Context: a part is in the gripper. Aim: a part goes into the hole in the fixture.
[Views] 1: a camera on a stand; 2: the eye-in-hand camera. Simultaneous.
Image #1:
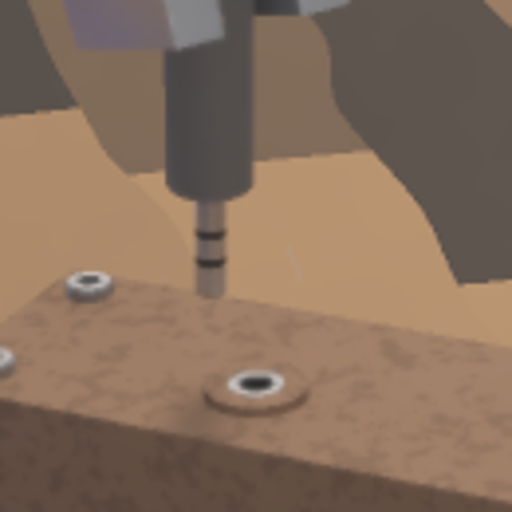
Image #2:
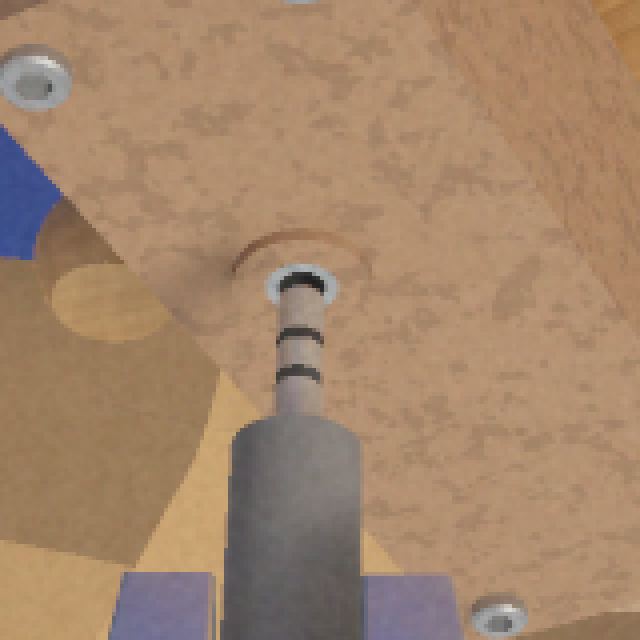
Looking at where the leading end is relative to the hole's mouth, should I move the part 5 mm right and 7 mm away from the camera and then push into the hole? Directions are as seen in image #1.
Not yet. That move goes the wrong way. Tilt the part's rear end 5° away from the camera, pivoting on its leading end. Move the part 5 mm right and 7 mm towards the camera. Then guide it straight in.
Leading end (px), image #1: [211, 294]
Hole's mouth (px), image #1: [256, 383]
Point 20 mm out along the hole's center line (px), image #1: [249, 215]
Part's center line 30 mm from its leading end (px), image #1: [209, 49]
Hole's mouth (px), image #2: [301, 287]
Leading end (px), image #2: [301, 294]
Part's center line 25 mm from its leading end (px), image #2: [292, 584]
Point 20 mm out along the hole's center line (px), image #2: [300, 485]
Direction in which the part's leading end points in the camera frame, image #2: [0.02, -0.76, 0.65]
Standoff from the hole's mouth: 8 mm
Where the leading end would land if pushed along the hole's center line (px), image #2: [301, 220]
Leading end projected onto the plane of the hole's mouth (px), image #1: [214, 358]
